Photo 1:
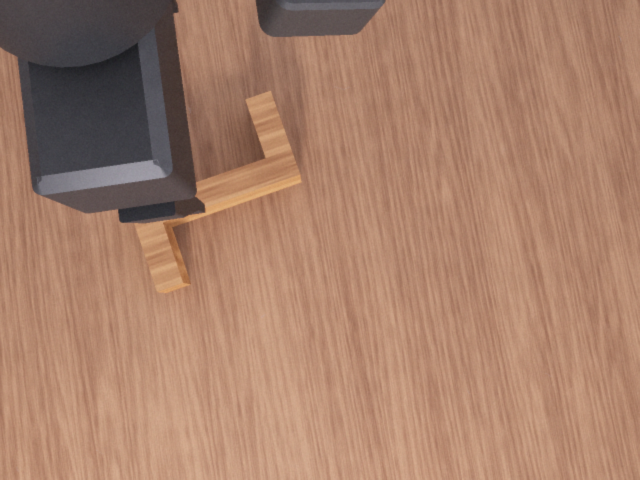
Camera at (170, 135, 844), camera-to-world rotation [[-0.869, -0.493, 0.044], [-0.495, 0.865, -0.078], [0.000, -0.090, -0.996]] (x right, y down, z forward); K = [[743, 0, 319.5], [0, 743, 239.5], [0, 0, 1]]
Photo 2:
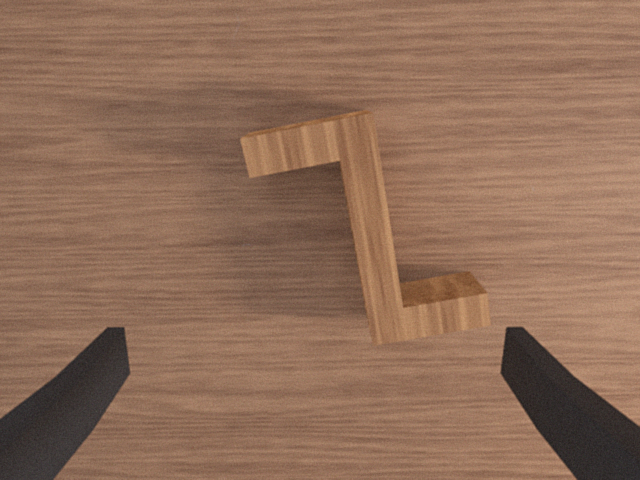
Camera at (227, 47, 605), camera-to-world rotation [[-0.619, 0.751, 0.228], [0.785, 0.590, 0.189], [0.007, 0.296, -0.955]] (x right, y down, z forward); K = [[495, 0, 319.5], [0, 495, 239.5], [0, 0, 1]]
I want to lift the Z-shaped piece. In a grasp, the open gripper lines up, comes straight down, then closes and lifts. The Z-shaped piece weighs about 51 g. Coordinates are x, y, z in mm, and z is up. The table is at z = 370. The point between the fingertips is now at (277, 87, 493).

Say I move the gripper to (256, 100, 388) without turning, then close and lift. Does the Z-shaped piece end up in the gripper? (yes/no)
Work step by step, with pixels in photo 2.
Open fingertips: (262, 216) and (471, 216)
Their height above the table: 18 mm
Way in: clear.
The fingers overlap it by 10 mm from their tips.
Width at the pads: 18 mm
Once gripped, the pads press on it head-on.
Weight: about 51 g
Center of mass: (369, 228), 7 mm horizontally from the middle of where it's gripped
The pads can hold that.
Answer: yes

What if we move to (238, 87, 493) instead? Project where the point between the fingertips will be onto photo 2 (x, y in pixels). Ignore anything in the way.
(418, 234)

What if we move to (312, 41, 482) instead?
(105, 326)
